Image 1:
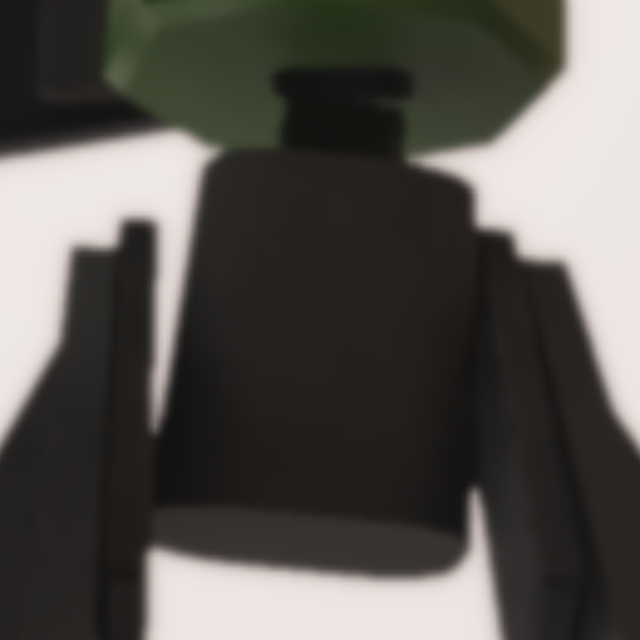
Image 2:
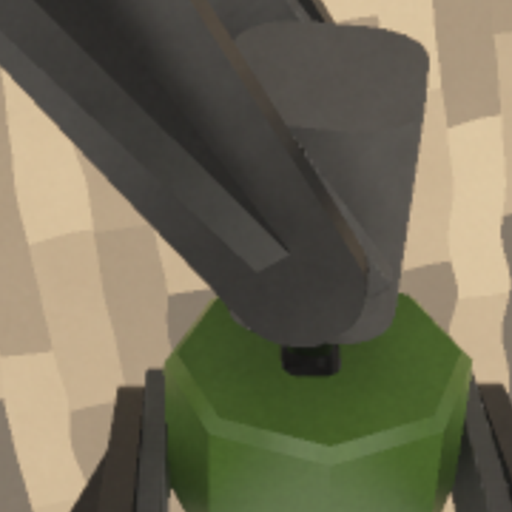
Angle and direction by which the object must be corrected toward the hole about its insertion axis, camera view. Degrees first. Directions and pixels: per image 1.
10.6° counterclockwise
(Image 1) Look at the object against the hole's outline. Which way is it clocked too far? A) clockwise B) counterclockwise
A
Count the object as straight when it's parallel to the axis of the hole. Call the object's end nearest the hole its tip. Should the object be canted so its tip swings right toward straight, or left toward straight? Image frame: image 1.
Left
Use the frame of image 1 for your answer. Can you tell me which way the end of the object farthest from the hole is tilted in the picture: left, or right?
Left
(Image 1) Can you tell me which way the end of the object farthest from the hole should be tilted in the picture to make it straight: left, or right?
Right
